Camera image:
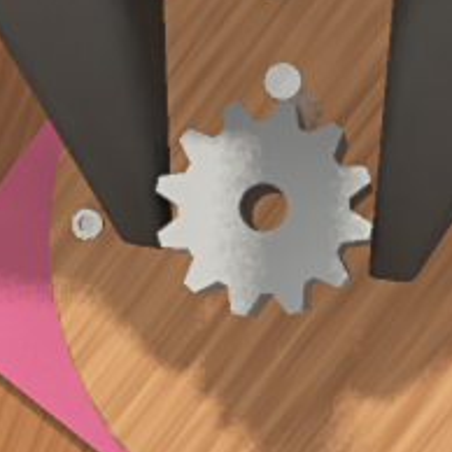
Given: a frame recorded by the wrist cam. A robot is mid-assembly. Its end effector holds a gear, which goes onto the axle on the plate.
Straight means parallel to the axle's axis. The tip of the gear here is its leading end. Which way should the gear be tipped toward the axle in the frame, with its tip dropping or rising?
rising

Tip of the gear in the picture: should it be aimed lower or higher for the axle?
higher

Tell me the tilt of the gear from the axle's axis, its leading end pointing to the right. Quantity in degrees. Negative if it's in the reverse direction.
-0.1

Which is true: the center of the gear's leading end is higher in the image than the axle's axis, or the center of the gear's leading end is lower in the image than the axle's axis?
lower
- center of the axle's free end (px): x=282, y=81
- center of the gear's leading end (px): x=274, y=215
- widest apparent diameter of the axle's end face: 36 px
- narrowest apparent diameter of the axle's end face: 35 px
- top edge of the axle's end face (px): x=282, y=63
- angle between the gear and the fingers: 41.6°
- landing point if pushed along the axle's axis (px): x=282, y=218
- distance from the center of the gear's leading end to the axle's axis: 20 mm
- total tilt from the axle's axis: 2.3°
